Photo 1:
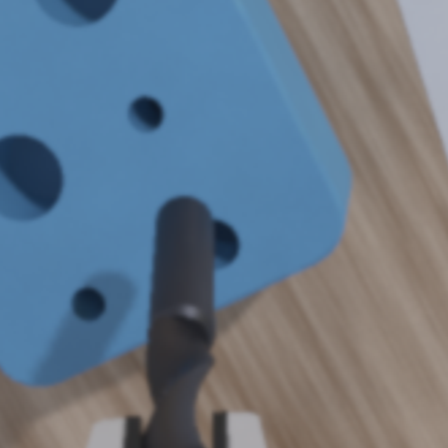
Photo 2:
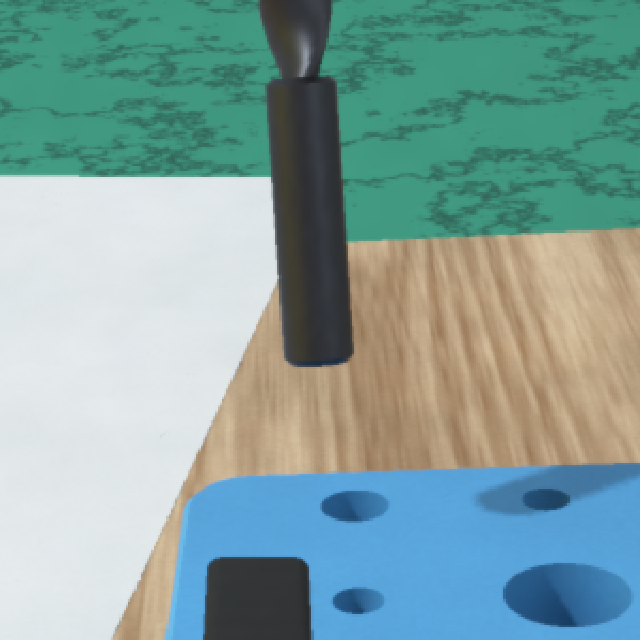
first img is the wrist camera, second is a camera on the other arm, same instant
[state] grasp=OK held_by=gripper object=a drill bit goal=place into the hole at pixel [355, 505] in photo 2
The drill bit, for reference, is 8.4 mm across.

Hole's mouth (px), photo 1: (213,244)
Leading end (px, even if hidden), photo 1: (184,219)
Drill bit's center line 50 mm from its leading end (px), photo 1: (179,415)
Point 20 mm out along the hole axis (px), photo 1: (195,276)
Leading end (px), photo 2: (319,362)
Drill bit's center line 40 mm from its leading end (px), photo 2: (296,23)
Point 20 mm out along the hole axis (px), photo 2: (349,361)
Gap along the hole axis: 24 mm
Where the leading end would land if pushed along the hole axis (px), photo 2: (327,540)
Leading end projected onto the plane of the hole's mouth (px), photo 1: (207,186)
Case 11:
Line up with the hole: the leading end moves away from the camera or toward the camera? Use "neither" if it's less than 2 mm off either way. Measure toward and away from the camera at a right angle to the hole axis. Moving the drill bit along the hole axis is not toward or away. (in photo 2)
Away
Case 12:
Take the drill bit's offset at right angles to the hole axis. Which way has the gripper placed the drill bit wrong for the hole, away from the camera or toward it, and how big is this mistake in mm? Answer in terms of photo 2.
Toward the camera, 9 mm.
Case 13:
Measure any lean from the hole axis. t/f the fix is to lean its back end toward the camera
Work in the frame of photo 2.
true
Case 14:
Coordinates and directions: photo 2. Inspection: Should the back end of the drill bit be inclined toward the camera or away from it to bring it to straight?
The back end should be inclined 15° toward the camera.
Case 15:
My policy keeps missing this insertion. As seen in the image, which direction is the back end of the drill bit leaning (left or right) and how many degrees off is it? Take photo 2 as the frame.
Left, 2 degrees
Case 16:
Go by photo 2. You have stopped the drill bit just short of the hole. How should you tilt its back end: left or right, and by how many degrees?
Right, 2°
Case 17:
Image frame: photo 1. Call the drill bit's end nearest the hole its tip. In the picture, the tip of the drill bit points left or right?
left
